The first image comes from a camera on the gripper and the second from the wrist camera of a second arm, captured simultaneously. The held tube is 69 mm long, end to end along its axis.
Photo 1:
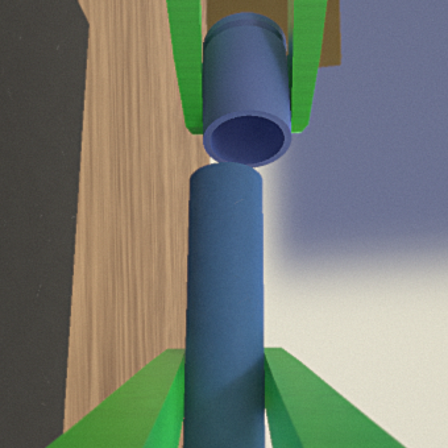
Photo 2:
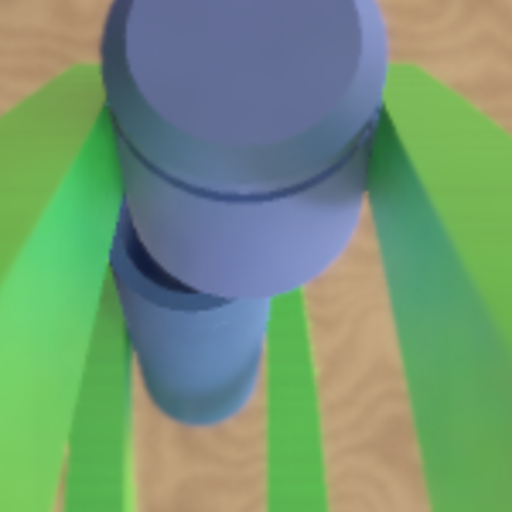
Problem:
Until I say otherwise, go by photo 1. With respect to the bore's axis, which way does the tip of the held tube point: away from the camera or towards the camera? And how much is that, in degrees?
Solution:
towards, 5 deg
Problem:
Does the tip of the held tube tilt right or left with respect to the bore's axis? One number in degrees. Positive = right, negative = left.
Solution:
1
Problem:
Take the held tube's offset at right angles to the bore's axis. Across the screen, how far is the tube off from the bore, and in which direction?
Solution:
4 mm to the left
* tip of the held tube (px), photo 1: x=225, y=182
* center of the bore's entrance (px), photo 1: x=247, y=141
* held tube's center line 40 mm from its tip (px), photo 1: x=224, y=384
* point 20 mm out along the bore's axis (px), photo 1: x=249, y=229
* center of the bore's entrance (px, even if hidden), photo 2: x=245, y=184
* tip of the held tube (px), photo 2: x=191, y=222
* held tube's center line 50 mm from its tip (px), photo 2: x=198, y=338
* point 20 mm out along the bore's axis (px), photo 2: x=246, y=266
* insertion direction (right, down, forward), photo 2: [0.00, -0.44, -0.90]
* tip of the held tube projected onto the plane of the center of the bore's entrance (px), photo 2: x=187, y=181
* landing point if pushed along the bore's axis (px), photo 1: x=225, y=142
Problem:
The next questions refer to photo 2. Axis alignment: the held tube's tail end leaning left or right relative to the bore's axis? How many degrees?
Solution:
left, 1 deg
